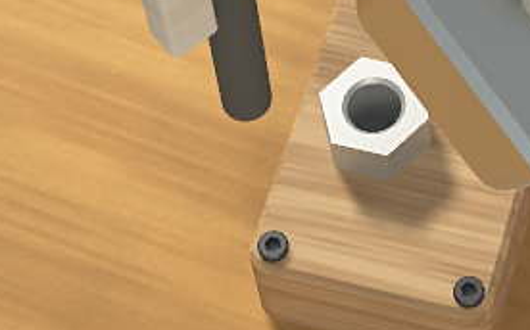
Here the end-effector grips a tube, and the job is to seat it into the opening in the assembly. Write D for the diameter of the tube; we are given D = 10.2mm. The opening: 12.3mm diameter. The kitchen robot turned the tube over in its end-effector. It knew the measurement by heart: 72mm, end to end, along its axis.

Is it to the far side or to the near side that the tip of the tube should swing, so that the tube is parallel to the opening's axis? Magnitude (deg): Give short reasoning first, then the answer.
If it were straight, the tube would be seen about 28° from end-on
It's seen about 26° from end-on
Its tail end leans 28 - 26 = 2° to the near side, so its tip points to the far side
So: 2° to the near side
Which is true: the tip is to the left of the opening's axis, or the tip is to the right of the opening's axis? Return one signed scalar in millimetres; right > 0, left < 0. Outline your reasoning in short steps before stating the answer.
Tip at [246, 98], opening at [373, 105]
Gap along the axis ≈ 42.8 mm
Pushed straight in, it lands at [265, 187]
Its miss has a component of 119.7 px left
Scale that way ≈ 4.56 px/mm
Offset = 119.7 / 4.56 = 26.3 mm
So: -26.3
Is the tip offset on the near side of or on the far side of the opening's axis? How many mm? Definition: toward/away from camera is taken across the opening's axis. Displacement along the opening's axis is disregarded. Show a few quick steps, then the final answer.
Tip at [246, 98], opening at [373, 105]
Gap along the axis ≈ 42.8 mm
Pushed straight in, it lands at [265, 187]
Its miss has a component of 60.6 px to the near side
Scale that way ≈ 4.07 px/mm
Offset = 60.6 / 4.07 = 14.9 mm
So: 14.9 mm to the near side
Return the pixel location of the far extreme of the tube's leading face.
[243, 76]
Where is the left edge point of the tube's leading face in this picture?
[221, 103]
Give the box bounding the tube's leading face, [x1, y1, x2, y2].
[221, 76, 272, 121]
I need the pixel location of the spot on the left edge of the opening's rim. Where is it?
[346, 110]
